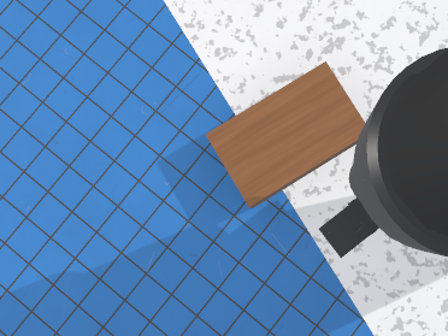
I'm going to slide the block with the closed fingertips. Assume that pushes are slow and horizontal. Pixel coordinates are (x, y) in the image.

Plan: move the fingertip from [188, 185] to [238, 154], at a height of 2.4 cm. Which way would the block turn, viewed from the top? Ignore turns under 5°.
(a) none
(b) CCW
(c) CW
a
